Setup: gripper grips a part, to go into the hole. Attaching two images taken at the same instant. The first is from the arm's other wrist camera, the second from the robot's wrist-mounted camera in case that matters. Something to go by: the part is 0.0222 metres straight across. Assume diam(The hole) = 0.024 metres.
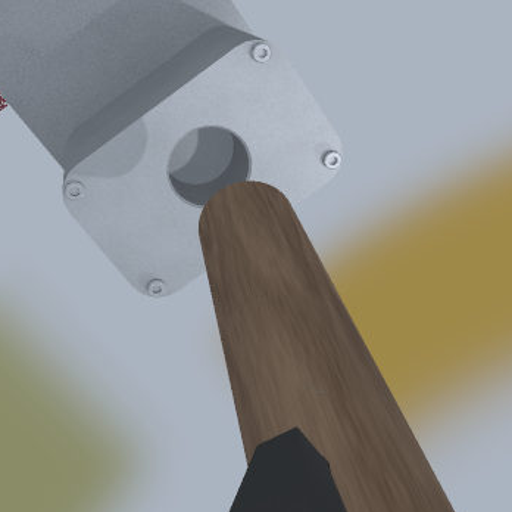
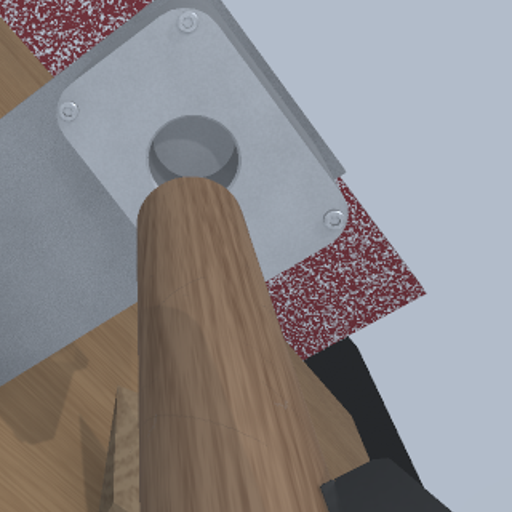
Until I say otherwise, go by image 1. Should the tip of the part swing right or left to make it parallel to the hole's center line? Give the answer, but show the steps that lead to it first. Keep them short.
Tip at x=245, y=222
50 mm back along its center line: x=295, y=361
If it were straight, that would be at x=319, y=336
The difference has a component of 21.5 px left
At about 6.04 px/mm, that's 21.5 / 6.04 = 3.6 mm
Its rear end leans asin(3.6 / 50) = 4° that way, so its tip points right
Answer: left
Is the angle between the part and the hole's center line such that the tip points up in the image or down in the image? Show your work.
Tip at x=245, y=222
50 mm back along its center line: x=295, y=361
If it were straight, that would be at x=319, y=336
The difference has a component of 24.1 px down in the image
At about 5.55 px/mm, that's 24.1 / 5.55 = 4.3 mm
Its rear end leans asin(4.3 / 50) = 5° that way, so its tip points up in the image
Answer: up
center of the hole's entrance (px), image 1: x=209, y=167
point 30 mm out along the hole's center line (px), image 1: x=231, y=202
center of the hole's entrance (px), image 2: x=192, y=160
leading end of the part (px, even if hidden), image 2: x=189, y=221
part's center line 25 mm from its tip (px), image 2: x=199, y=281
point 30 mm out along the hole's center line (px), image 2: x=191, y=198
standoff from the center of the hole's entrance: 44.4 mm
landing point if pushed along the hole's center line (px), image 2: x=191, y=160
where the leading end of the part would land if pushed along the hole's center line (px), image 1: x=209, y=167
